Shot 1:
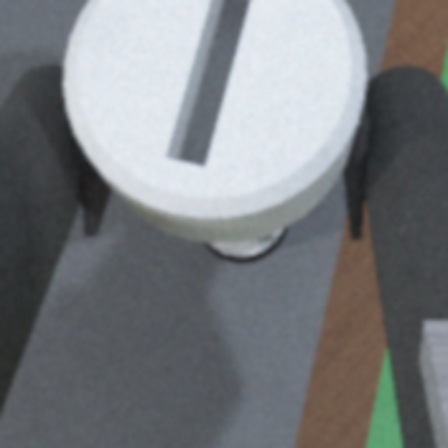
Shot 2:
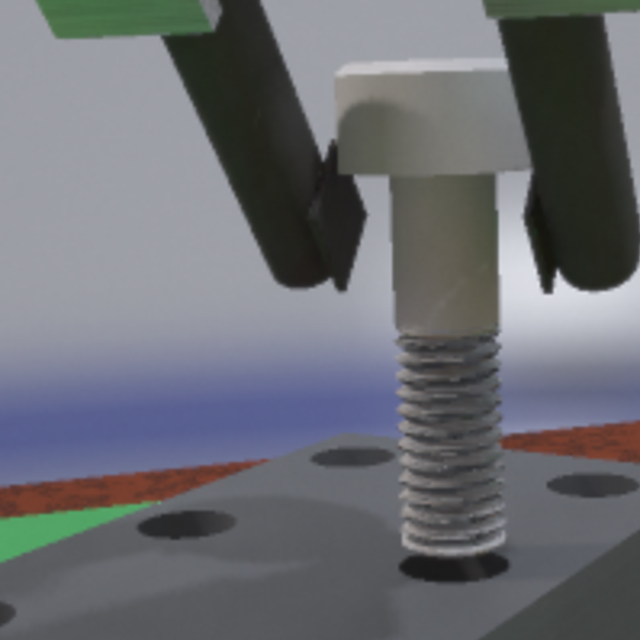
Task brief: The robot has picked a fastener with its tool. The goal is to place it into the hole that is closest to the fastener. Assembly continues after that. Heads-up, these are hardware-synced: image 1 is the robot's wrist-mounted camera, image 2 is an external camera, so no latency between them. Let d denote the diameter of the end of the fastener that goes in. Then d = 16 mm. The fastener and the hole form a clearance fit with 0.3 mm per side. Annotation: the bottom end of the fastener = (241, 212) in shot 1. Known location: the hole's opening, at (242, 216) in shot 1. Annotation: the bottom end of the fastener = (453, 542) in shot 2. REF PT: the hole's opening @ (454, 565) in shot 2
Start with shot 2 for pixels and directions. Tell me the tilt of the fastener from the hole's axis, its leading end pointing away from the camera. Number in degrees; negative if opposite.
0

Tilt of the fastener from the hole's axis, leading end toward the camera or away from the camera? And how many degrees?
0 degrees
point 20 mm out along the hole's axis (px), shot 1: (237, 189)
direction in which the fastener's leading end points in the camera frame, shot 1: [0.04, 0.29, 0.96]
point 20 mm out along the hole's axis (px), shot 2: (450, 432)
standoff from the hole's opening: 3.5 mm
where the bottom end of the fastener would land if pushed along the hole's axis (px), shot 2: (454, 565)
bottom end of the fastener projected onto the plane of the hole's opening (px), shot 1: (242, 216)
